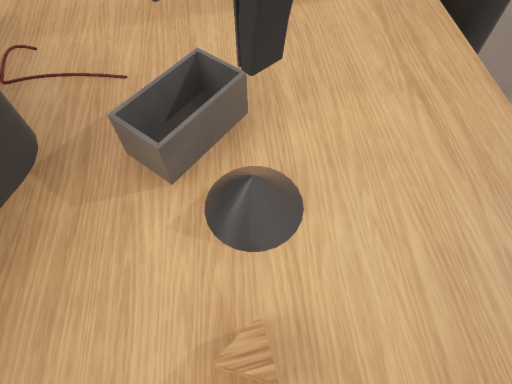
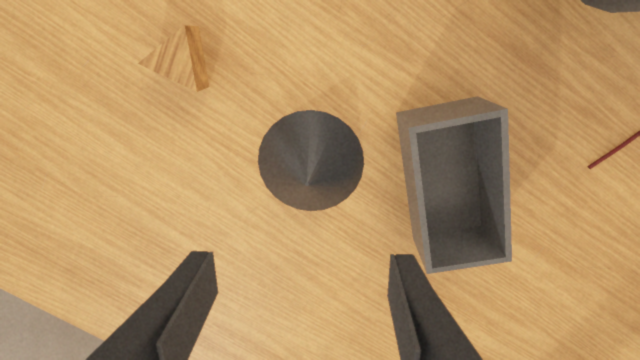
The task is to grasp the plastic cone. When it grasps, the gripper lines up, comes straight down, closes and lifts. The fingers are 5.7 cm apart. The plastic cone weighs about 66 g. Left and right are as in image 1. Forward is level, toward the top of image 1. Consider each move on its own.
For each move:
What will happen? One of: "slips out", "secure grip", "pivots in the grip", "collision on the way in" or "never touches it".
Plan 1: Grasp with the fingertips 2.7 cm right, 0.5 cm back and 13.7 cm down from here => collision on the way in
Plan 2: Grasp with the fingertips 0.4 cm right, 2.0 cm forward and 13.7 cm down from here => collision on the way in
